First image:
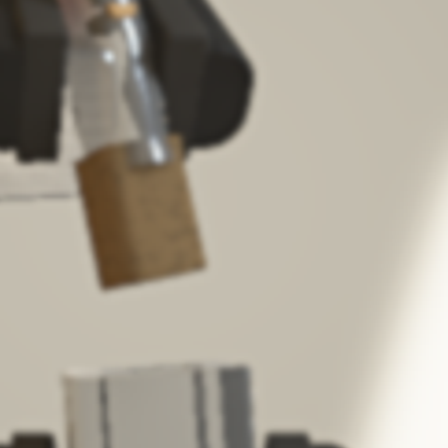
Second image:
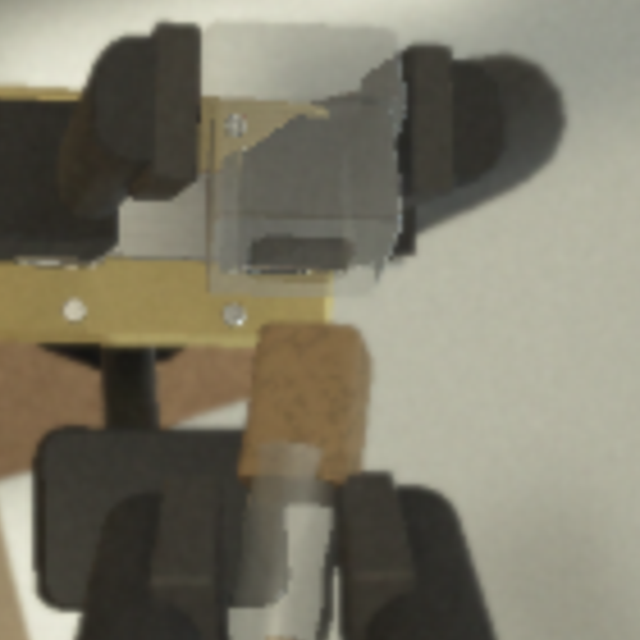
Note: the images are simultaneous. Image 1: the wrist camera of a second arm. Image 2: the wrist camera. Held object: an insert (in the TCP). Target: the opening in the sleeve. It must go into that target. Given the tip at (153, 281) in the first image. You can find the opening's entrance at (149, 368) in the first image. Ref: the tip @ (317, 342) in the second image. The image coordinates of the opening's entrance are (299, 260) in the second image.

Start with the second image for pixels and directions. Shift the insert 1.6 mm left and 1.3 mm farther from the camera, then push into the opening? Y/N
No. Swing the insert's rear end 9° right, pivoting on its tip. Roll it 19° clockwise, as seen from its rear end. Then make that move, and guide it straight in.
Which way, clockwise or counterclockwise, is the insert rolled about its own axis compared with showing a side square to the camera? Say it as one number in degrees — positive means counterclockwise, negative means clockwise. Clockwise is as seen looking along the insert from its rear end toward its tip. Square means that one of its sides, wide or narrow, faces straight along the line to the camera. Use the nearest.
15
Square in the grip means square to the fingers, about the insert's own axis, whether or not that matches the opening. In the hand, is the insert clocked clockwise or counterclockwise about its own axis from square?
counterclockwise
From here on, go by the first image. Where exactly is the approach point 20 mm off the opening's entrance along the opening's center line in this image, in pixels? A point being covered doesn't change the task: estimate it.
(138, 199)
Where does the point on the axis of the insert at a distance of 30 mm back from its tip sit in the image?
(101, 42)
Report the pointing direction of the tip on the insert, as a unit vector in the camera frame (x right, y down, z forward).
[0.21, 0.97, -0.10]
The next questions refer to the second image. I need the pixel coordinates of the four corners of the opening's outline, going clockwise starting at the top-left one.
(251, 235), (358, 237), (343, 283), (244, 281)
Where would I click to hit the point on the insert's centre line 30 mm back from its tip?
(280, 628)
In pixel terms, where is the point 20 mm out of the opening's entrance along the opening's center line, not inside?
(306, 435)
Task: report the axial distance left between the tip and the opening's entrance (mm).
10.3 mm
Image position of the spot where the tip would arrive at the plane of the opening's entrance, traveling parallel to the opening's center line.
(313, 254)
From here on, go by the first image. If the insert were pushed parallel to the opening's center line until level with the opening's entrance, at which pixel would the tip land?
(159, 367)
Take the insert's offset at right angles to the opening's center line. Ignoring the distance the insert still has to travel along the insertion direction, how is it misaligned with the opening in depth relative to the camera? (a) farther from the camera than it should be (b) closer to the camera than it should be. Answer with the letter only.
a
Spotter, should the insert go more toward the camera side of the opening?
Yes
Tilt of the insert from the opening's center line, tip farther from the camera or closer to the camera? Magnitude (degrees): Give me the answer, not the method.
farther, 2°
